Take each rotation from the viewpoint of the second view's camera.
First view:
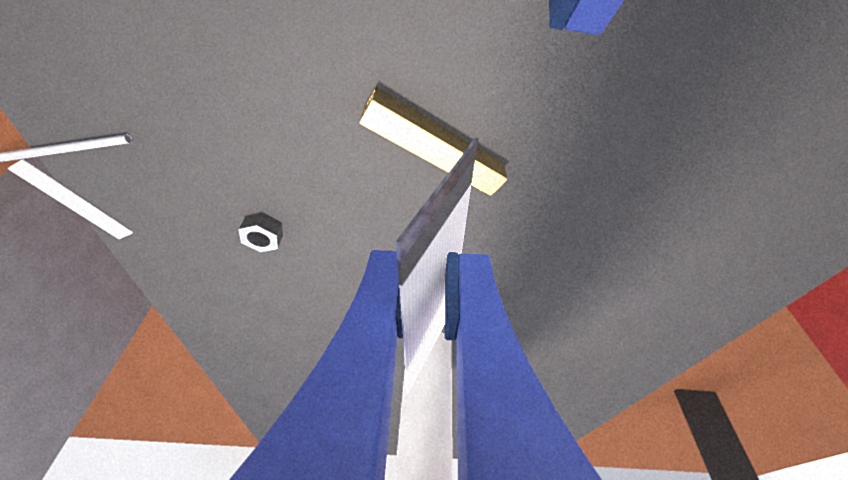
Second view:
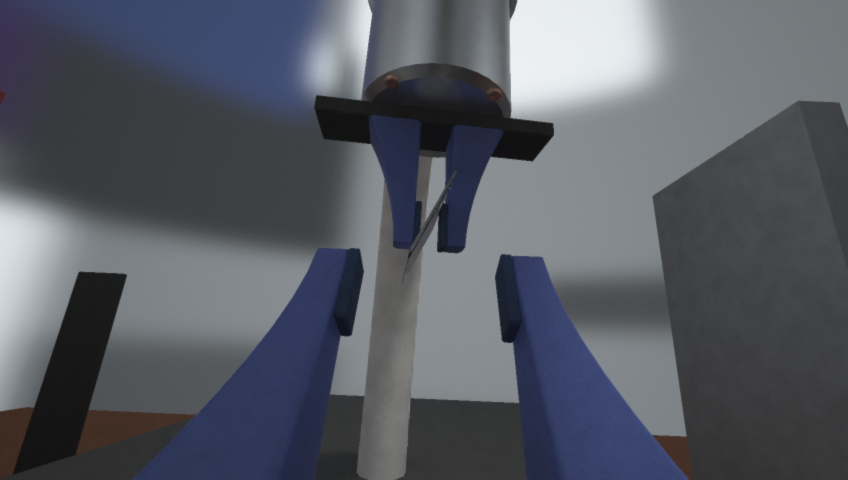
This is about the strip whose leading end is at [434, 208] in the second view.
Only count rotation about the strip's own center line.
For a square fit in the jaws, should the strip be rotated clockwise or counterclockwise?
counterclockwise
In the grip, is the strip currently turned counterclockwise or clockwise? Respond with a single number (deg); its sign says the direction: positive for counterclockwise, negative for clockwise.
-25.1
